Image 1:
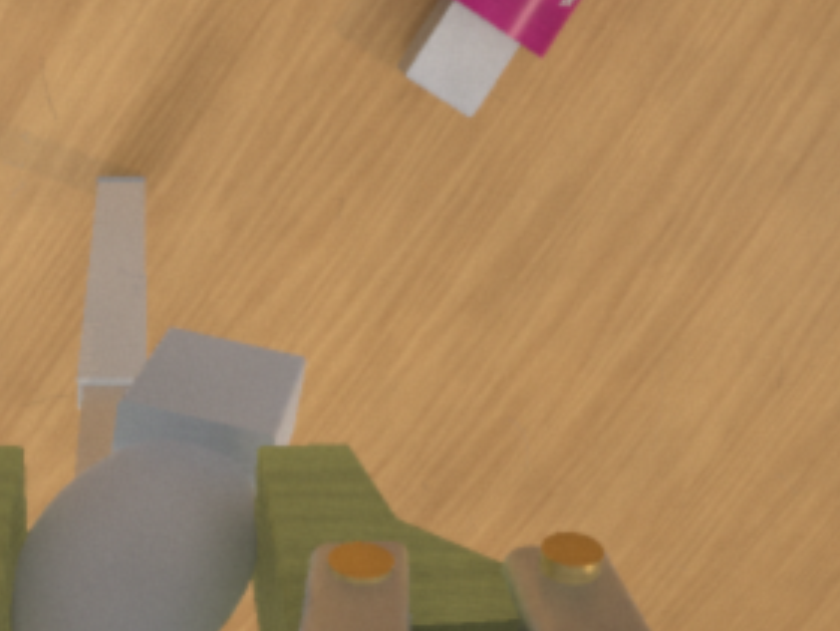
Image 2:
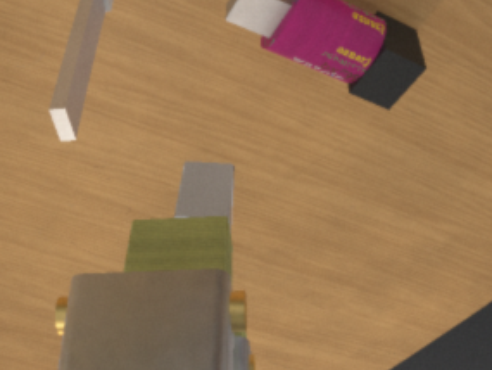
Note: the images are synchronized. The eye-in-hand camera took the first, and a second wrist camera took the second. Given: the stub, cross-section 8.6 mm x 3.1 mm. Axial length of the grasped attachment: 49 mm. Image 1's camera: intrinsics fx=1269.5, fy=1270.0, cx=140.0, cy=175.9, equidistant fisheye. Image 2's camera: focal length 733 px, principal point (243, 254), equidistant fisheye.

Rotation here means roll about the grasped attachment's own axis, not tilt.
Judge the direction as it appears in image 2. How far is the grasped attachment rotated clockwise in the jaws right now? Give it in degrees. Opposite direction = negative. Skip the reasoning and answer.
7
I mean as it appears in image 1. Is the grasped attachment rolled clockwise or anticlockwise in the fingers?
Clockwise
